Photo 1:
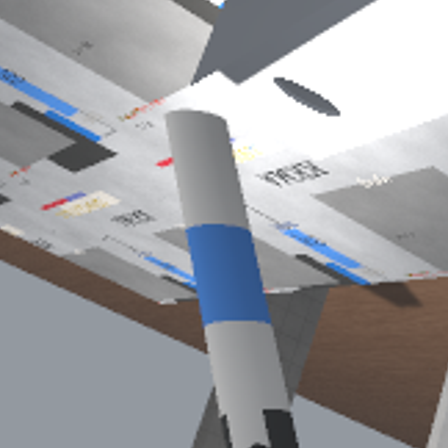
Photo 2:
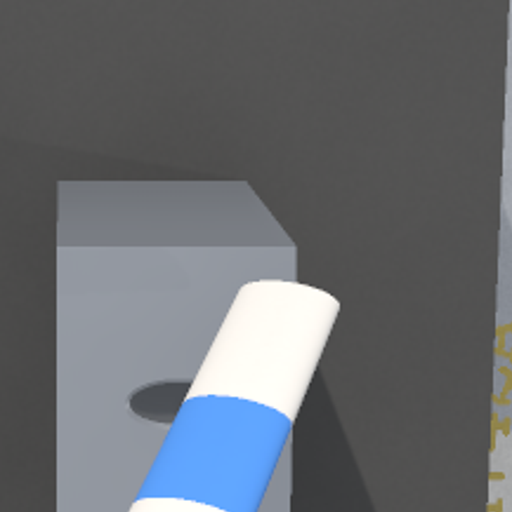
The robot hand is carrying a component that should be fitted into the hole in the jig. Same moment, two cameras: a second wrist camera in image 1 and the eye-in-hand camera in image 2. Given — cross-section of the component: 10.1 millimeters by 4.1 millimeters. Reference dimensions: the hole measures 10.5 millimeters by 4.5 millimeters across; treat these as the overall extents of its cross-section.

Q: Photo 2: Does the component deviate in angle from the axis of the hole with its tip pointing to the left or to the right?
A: Right
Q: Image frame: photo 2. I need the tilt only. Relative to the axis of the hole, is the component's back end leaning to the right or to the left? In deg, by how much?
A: Left, 21°
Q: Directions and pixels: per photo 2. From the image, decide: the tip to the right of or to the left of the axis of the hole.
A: Right
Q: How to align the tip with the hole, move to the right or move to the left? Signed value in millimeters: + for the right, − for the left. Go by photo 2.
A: -10.0
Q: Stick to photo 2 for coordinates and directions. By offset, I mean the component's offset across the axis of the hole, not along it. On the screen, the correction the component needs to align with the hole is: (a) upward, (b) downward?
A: (b) downward
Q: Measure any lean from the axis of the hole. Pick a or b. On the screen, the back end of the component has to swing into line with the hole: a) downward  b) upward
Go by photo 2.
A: b
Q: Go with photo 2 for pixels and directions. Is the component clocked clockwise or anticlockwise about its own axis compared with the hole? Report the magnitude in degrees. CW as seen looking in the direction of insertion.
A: 0°
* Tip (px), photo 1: (196, 119)
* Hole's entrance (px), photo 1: (307, 97)
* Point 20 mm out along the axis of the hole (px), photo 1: (261, 225)
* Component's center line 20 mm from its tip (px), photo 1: (220, 239)
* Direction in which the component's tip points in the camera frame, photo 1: [-0.21, -0.86, 0.46]
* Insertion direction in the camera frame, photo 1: [0.31, -0.89, 0.32]
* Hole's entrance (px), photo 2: (180, 404)
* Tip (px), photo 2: (288, 299)
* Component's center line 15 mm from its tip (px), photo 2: (247, 390)
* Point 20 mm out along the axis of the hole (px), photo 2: (196, 465)
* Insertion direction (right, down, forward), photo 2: [0.00, -0.17, 0.99]
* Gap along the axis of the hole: 5.8 mm
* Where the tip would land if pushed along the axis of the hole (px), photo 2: (281, 287)
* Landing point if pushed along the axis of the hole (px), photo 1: (209, 85)
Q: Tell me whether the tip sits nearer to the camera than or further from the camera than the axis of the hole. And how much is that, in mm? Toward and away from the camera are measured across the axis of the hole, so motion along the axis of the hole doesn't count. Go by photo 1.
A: Further, 7.9 mm
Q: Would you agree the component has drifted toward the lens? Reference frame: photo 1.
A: No
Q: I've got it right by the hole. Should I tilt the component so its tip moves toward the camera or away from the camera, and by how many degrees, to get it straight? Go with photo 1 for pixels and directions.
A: Tip toward the camera, 15°
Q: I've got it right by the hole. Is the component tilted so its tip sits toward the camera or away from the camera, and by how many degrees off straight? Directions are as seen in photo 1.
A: Tip away from the camera, 15°
